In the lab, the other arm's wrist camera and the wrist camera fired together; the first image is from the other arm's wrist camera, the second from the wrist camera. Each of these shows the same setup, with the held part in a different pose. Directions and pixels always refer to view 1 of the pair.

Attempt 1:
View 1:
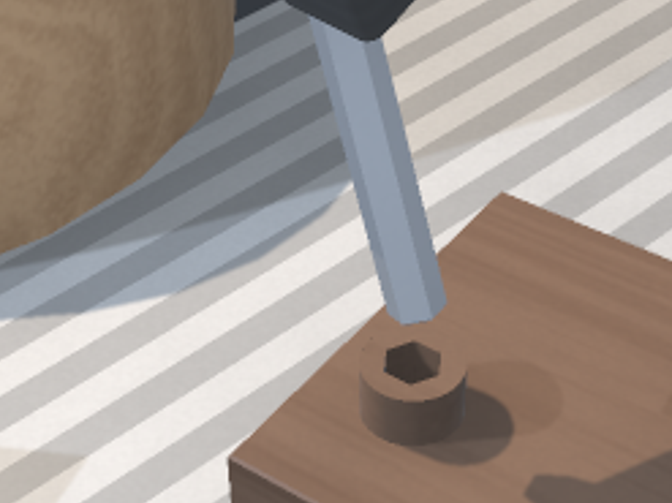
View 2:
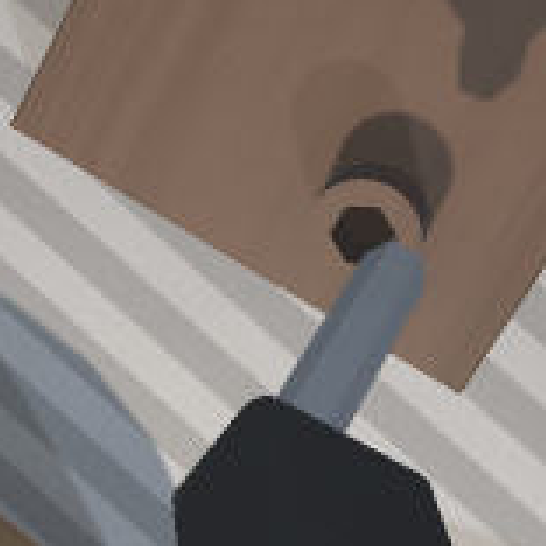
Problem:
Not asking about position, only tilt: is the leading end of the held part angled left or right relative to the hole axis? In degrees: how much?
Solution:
Right, 13°

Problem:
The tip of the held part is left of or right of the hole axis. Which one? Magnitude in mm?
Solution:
Right, 0.4 mm

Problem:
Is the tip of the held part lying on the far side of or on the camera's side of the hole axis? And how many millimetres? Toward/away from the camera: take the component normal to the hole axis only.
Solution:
Camera's side, 4.2 mm

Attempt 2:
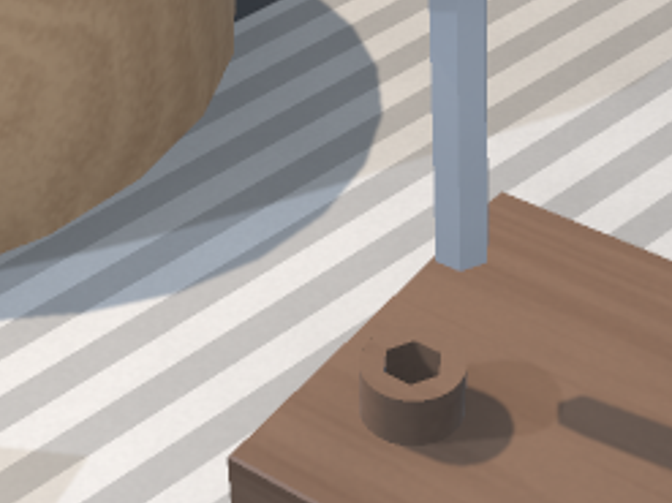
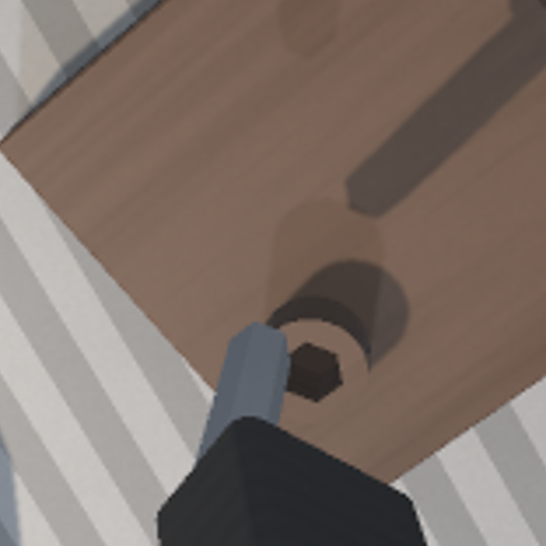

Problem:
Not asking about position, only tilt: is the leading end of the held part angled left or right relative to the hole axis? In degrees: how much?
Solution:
Right, 2°

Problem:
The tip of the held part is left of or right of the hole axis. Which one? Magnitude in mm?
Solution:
Right, 4.3 mm

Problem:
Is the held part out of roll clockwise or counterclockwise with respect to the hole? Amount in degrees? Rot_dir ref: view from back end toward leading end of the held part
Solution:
Clockwise, 1°

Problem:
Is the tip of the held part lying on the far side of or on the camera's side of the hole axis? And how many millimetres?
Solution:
Far side, 5.3 mm

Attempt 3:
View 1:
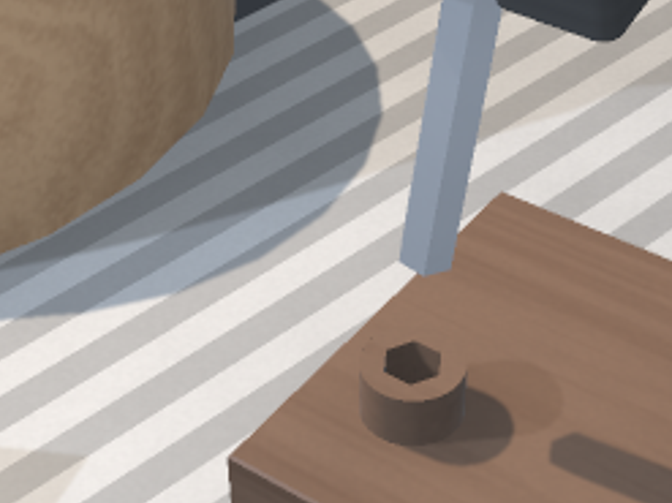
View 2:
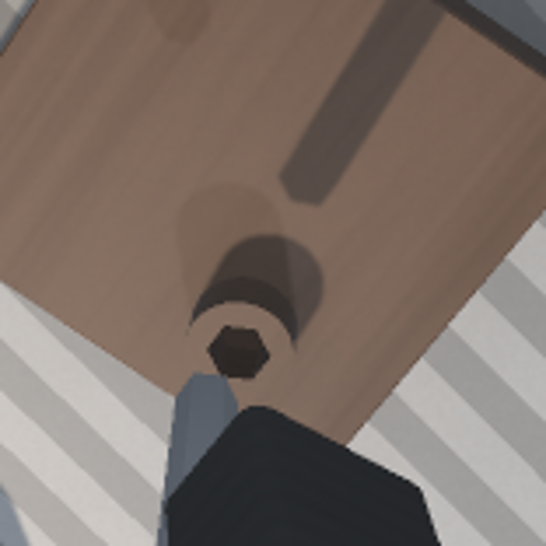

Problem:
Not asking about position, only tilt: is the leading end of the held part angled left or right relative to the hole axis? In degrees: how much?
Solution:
Left, 7°

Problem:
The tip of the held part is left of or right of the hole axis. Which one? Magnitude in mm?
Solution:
Right, 1.0 mm

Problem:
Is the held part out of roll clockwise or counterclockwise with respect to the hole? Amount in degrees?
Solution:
Clockwise, 1°

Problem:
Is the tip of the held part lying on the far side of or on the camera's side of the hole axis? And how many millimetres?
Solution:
Far side, 1.6 mm

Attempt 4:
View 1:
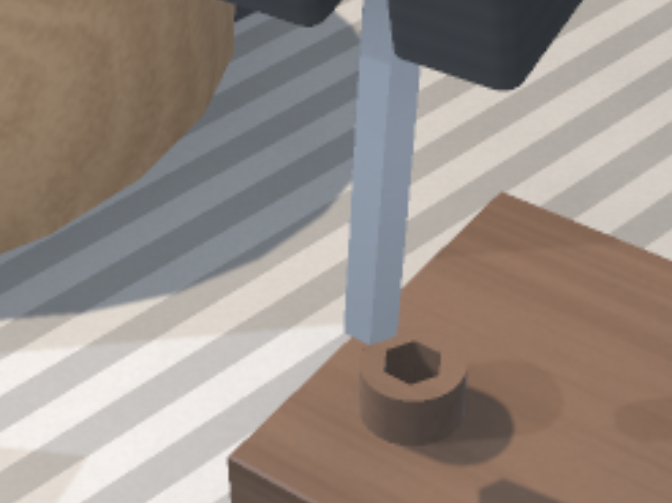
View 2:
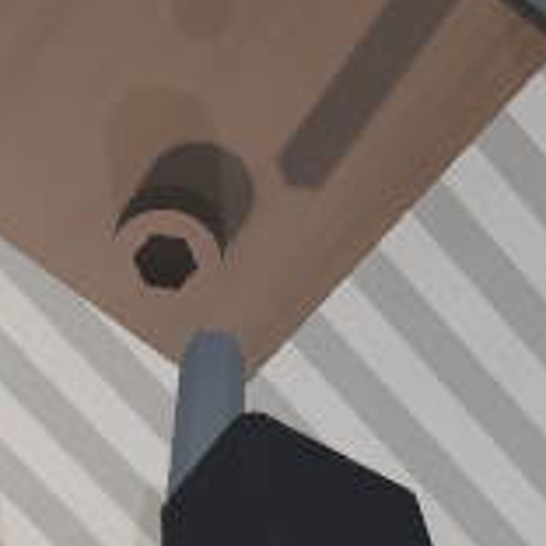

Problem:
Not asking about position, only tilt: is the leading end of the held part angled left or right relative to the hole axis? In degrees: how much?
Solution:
Left, 3°

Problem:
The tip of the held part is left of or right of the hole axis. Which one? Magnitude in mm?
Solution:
Left, 3.8 mm

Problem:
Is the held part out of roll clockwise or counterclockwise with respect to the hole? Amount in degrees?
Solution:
Counterclockwise, 4°

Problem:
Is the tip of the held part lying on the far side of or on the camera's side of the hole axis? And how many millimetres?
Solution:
Camera's side, 5.2 mm

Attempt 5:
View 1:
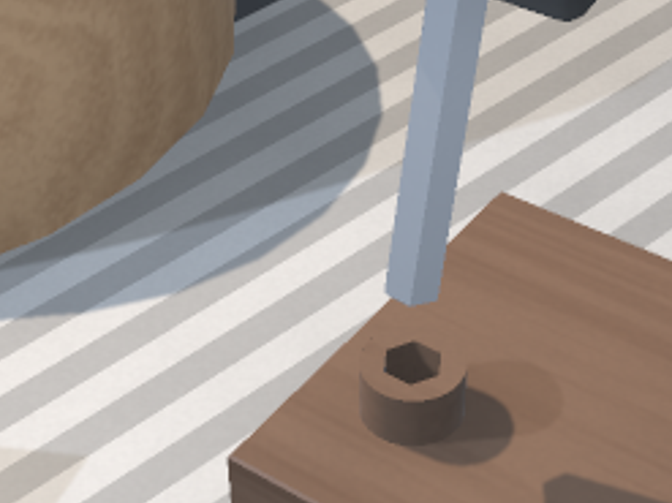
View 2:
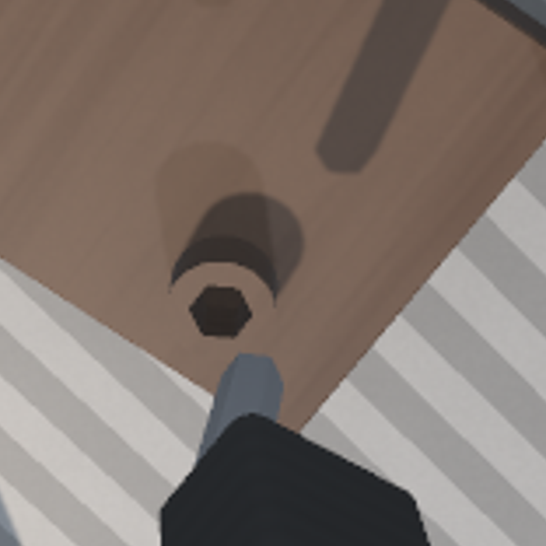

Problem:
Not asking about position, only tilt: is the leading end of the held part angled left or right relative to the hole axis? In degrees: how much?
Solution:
Left, 6°

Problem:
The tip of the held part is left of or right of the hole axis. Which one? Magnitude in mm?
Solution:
Left, 0.2 mm

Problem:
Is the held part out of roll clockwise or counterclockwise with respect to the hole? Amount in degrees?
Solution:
0°

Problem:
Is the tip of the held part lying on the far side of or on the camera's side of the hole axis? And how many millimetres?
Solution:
Camera's side, 3.4 mm

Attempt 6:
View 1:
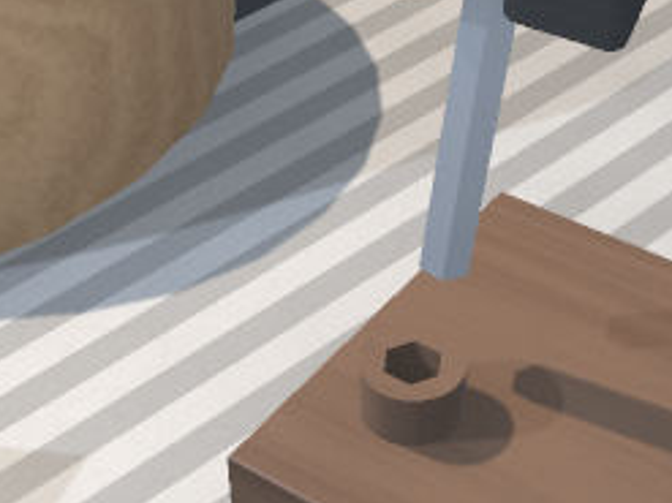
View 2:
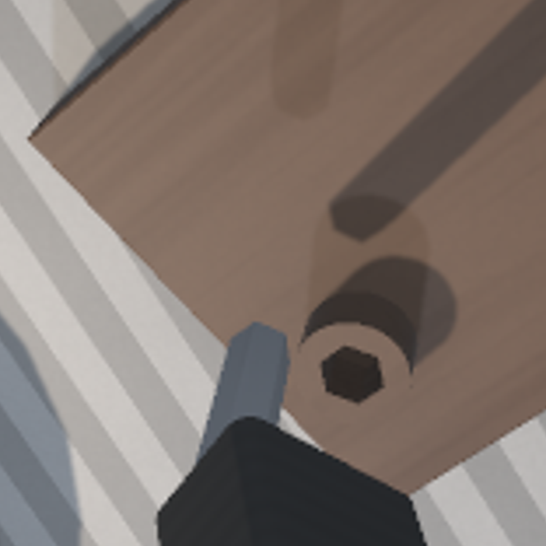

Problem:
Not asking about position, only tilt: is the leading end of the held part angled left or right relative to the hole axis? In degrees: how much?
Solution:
Left, 6°

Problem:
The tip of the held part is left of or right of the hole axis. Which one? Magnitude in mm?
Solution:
Right, 2.8 mm

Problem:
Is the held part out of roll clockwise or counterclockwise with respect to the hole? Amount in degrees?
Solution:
Clockwise, 3°

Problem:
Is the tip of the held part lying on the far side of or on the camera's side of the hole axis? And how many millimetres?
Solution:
Far side, 8.1 mm
